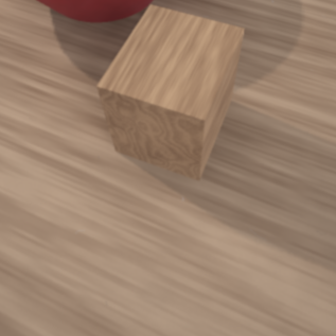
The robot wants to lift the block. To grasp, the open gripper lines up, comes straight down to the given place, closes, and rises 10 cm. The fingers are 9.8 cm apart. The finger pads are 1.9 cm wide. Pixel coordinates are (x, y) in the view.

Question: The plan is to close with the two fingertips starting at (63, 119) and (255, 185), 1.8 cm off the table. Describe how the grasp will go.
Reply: It's held firmly, and lifts cleanly.
